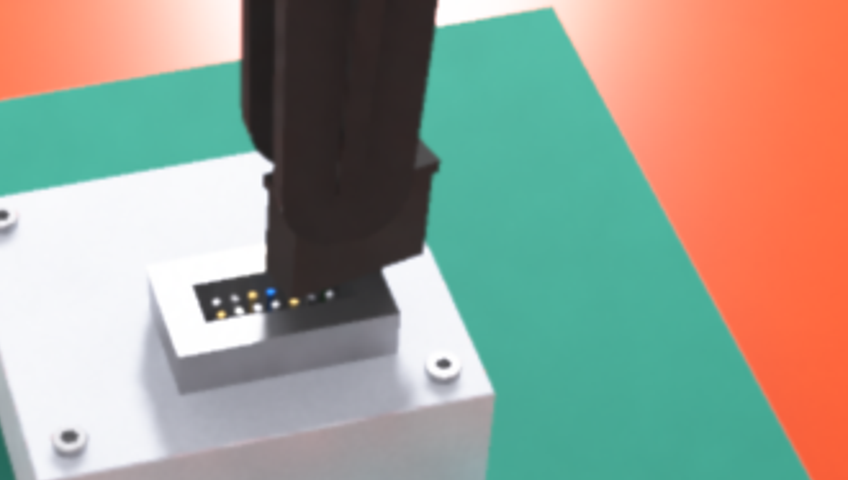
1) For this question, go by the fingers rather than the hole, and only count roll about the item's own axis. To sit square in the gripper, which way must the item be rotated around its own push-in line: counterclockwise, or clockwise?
It must be rotated clockwise, by 14 degrees.
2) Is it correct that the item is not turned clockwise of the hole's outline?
Yes
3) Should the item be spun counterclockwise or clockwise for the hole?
Clockwise
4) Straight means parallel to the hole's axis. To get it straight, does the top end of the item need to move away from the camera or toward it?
Toward
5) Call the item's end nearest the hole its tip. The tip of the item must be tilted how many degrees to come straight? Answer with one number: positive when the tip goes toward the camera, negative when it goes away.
-3°
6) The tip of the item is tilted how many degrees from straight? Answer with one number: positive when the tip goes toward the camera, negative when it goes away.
+3°
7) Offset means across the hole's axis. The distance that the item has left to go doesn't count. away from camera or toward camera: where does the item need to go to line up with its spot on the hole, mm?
toward camera, 4 mm
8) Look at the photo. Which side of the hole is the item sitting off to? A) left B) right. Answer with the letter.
B
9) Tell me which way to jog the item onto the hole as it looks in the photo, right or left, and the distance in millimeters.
Left, 9 millimeters
